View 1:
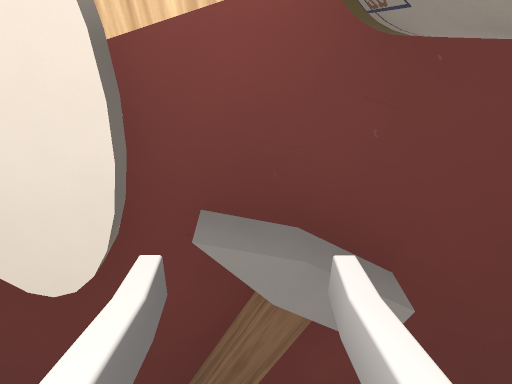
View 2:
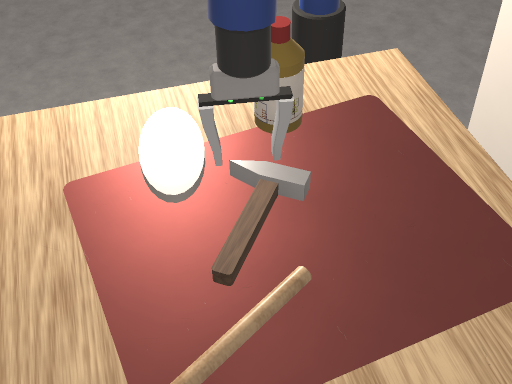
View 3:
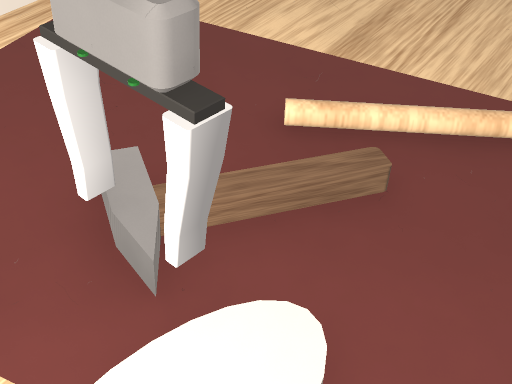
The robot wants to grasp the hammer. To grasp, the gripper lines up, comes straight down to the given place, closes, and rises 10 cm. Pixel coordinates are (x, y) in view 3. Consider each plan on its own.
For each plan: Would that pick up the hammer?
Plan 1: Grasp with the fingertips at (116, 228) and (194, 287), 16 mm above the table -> No.
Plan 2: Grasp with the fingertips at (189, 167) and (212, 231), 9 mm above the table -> Yes.
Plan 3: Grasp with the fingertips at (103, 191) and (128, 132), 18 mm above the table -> No.
